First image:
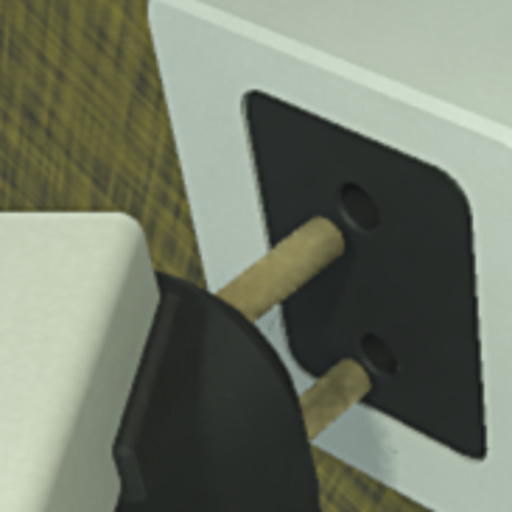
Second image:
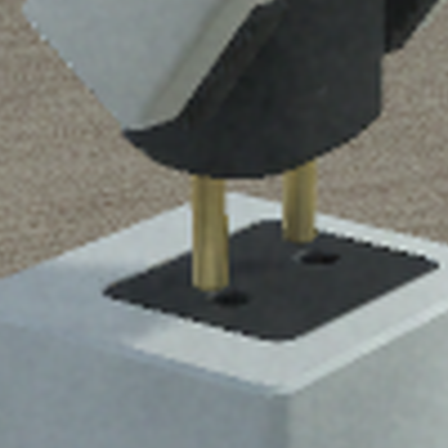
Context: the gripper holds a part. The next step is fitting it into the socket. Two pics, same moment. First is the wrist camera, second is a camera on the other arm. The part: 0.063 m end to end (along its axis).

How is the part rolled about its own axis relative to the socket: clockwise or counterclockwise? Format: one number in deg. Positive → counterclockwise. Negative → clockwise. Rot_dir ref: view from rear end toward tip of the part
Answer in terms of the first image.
0

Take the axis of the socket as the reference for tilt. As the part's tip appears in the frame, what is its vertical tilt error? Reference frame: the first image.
Tip tilted up

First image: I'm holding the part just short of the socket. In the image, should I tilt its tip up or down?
Down

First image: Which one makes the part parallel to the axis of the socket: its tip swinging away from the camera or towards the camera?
away

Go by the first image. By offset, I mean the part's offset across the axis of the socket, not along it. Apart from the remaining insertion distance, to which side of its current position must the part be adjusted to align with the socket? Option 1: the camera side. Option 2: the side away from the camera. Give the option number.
1

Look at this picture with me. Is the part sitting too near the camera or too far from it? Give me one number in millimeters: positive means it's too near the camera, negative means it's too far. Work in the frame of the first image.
-2.3 mm
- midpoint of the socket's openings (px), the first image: (367, 285)
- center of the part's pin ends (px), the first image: (345, 306)
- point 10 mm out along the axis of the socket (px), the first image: (300, 335)
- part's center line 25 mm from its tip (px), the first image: (170, 449)
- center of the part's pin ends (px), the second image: (256, 262)
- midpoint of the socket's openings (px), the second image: (274, 277)
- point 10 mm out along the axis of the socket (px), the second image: (274, 203)
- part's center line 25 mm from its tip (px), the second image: (253, 75)
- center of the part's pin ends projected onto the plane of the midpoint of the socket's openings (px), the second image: (256, 278)
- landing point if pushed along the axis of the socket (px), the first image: (359, 295)

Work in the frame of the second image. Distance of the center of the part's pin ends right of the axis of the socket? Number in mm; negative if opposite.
-2.2

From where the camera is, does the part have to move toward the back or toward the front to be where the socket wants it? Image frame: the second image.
back

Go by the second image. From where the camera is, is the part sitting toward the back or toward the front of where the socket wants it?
front
